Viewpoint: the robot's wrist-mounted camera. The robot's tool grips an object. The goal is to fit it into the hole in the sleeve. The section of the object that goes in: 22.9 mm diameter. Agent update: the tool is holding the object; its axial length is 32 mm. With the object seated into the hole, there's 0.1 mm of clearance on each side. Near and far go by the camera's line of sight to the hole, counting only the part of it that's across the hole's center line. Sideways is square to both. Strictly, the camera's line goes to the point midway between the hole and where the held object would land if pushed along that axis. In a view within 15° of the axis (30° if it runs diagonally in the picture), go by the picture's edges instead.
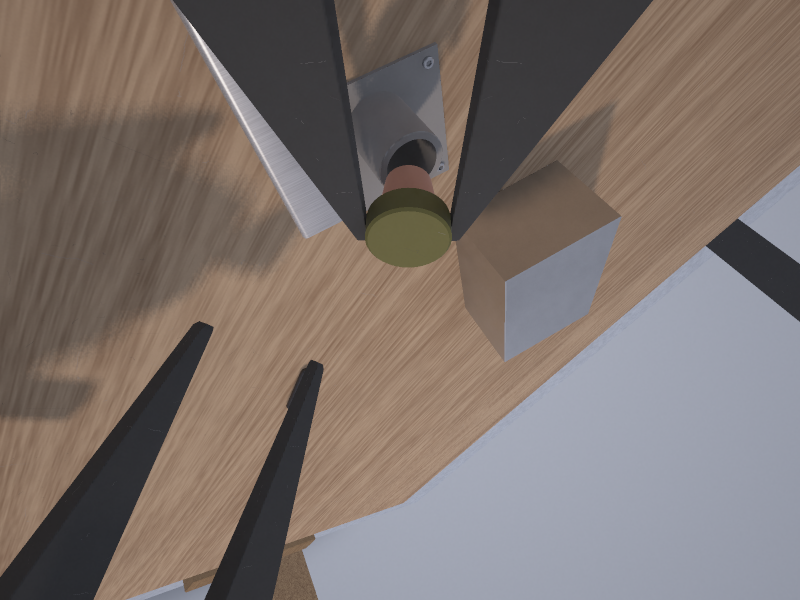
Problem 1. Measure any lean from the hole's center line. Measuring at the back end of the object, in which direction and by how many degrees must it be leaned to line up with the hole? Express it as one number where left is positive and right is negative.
-24°
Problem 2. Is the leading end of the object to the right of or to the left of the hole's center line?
Left
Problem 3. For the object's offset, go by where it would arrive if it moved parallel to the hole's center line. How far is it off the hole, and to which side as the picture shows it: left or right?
6.0 mm to the left
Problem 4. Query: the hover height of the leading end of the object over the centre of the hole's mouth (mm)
5.8 mm
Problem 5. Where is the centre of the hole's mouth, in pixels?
(412, 164)
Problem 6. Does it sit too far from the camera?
Yes.
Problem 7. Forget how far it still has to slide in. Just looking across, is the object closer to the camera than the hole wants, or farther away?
farther away
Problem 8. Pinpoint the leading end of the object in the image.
(408, 184)
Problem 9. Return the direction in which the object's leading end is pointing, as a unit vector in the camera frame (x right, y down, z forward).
[0.01, -0.82, 0.58]
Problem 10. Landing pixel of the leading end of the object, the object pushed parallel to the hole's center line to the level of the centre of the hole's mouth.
(401, 175)
